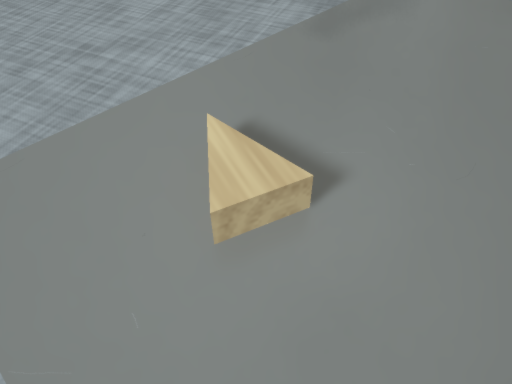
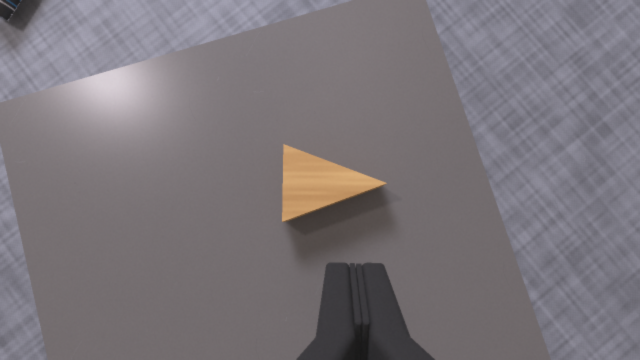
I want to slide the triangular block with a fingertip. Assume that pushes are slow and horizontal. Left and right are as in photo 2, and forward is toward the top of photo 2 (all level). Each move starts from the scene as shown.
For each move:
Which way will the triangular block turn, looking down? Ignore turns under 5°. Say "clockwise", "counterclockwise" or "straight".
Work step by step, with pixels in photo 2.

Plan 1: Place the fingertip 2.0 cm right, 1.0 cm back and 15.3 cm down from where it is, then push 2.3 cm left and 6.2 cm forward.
Center of mass: (317, 184)
Path: (368, 269) to (330, 167)
Looking along the push, its line passes 1.1 cm right of the center of mass.
Pushing on the right turns it counterclockwise.
Answer: counterclockwise

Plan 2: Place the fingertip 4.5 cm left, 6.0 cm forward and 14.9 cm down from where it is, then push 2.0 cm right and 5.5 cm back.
Center of mass: (317, 184)
Path: (262, 154) to (294, 244)
Looking along the push, its line passes 2.6 cm right of the center of mass.
Pushing on the right turns it counterclockwise.
Answer: counterclockwise

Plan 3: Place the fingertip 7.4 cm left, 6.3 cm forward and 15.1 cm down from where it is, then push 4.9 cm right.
Center of mass: (317, 184)
Path: (217, 151) to (295, 151)
Looking along the push, its line passes 2.0 cm left of the center of mass.
Pushing on the left turns it clockwise.
Answer: clockwise

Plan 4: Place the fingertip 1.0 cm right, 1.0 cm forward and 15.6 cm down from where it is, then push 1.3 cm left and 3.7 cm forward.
Center of mass: (317, 184)
Path: (351, 236) to (330, 177)
Looking along the push, its line passes 0.9 cm right of the center of mass.
Pushing on the right turns it counterclockwise.
Answer: counterclockwise

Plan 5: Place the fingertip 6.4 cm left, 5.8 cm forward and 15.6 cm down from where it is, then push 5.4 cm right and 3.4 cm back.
Center of mass: (317, 184)
Path: (234, 160) to (319, 214)
Looking along the push, its line passes 1.5 cm right of the center of mass.
Pushing on the right turns it counterclockwise.
Answer: counterclockwise

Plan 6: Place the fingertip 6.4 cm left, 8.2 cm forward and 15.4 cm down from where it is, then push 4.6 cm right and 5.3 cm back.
Center of mass: (317, 184)
Path: (234, 121) to (305, 205)
Looking along the push, its line passes 1.4 cm right of the center of mass.
Pushing on the right turns it counterclockwise.
Answer: counterclockwise
